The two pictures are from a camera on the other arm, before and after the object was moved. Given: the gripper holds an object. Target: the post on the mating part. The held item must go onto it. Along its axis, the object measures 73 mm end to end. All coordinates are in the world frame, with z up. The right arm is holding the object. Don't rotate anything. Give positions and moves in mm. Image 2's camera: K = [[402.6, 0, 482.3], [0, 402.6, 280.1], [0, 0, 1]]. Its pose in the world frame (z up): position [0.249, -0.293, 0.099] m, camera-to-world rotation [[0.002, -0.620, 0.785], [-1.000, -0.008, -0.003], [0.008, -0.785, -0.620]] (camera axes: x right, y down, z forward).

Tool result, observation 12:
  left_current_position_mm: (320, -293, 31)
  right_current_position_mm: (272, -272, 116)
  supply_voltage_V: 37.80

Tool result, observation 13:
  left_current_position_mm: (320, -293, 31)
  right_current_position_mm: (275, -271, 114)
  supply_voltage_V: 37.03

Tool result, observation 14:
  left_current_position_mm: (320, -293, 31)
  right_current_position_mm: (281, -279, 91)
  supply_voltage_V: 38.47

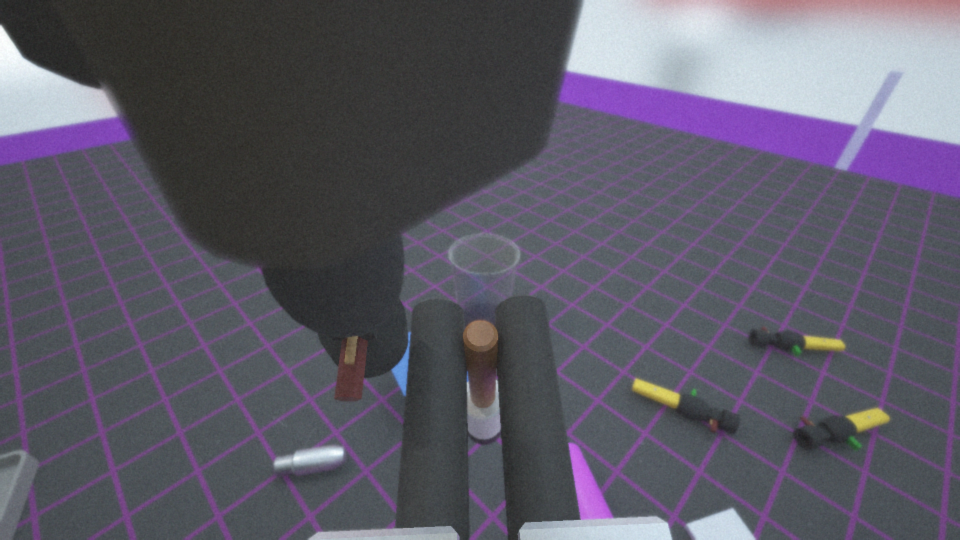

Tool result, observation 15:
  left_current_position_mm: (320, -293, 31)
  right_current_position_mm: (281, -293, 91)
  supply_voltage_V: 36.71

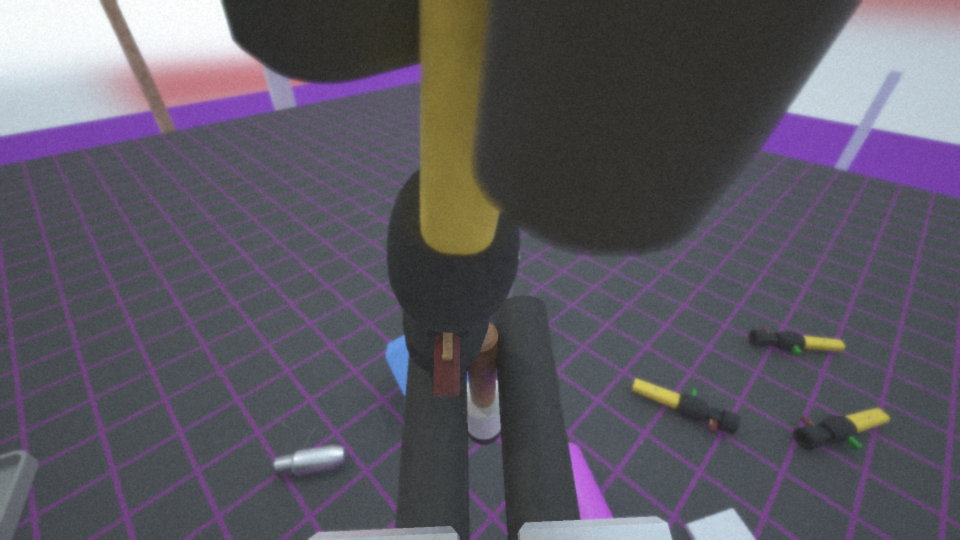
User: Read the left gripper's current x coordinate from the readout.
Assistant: 320
